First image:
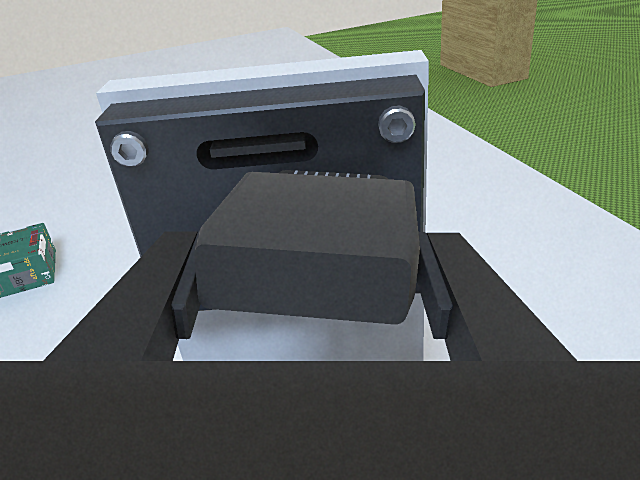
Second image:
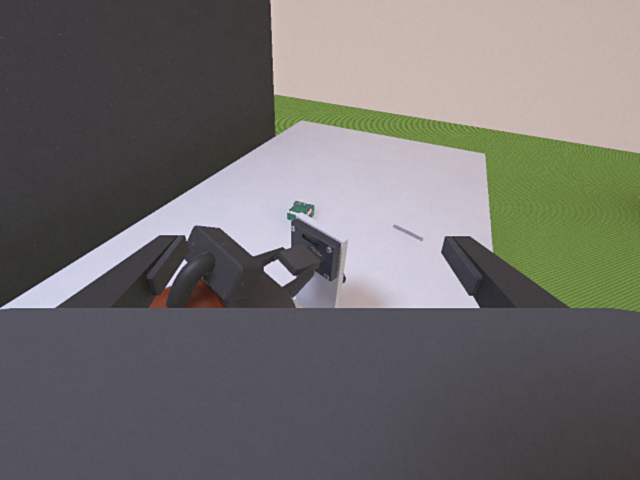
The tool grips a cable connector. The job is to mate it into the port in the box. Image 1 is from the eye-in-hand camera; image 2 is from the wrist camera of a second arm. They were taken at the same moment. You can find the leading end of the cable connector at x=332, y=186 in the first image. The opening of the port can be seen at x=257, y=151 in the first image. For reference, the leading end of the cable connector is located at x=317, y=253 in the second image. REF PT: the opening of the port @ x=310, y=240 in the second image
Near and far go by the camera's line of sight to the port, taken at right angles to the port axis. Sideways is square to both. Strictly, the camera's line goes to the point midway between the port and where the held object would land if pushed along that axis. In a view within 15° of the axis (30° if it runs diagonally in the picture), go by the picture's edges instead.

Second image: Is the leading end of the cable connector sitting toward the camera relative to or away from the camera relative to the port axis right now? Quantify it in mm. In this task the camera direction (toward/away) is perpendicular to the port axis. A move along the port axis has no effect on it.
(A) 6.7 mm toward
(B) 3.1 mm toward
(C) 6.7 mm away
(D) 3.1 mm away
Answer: B

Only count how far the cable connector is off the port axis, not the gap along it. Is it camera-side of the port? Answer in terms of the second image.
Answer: Yes.

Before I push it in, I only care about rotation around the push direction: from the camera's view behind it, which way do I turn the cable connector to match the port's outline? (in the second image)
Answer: Counterclockwise

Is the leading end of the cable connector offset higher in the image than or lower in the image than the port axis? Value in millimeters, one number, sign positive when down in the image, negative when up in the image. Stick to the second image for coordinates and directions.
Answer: 15.4

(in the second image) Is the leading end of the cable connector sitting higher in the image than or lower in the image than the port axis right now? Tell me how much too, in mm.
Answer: Lower, 15.4 mm

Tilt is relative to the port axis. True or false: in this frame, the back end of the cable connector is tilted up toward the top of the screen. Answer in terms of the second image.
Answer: True

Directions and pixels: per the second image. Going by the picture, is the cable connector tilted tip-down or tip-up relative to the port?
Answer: tip-down
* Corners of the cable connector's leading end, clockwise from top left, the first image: x=274, y=168, x=392, y=175, x=390, y=203, x=274, y=195
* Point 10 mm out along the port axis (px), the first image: x=252, y=174
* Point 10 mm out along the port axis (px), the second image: x=303, y=244
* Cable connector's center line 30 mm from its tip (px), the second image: x=294, y=261
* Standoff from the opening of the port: 3.4 mm
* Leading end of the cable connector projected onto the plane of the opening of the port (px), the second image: x=319, y=251
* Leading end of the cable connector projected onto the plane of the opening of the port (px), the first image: x=332, y=177
